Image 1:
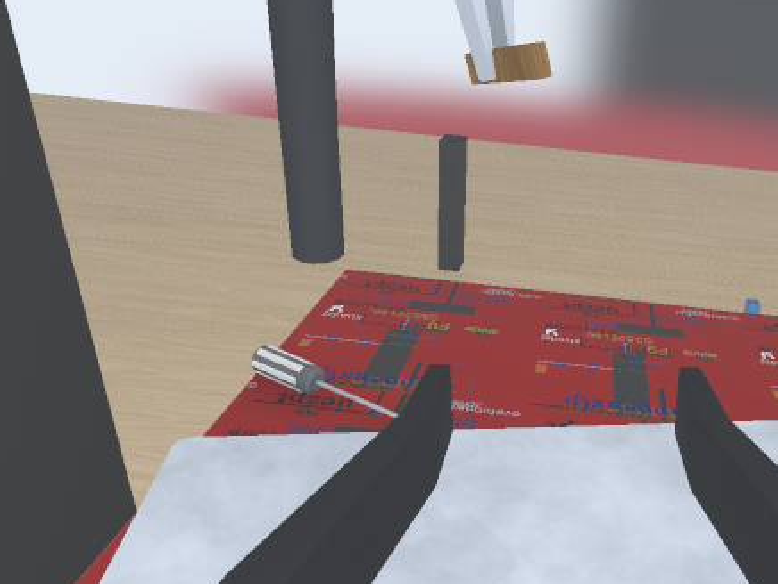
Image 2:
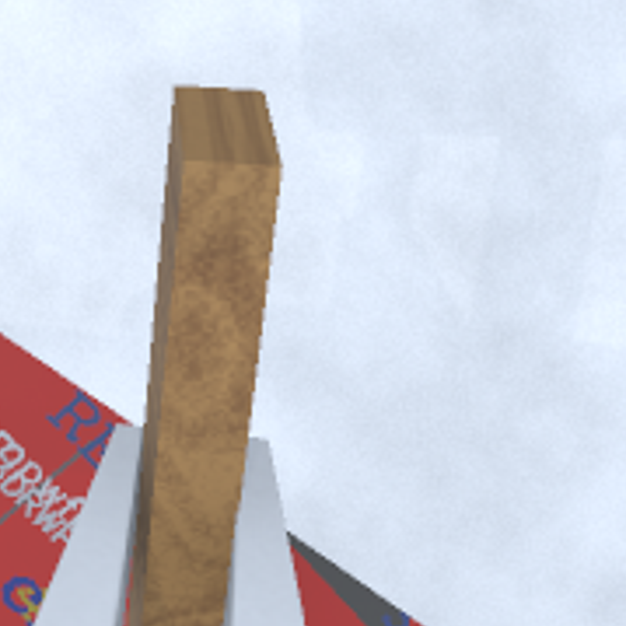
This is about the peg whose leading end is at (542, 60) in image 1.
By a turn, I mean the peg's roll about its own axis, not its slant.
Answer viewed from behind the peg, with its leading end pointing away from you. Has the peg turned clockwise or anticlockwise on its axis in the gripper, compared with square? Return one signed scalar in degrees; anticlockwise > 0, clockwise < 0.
-7
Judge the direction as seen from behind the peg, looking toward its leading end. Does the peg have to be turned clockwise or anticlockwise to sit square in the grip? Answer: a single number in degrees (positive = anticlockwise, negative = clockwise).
+7
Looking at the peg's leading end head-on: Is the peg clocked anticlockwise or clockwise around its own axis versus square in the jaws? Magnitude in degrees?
Anticlockwise, 7°
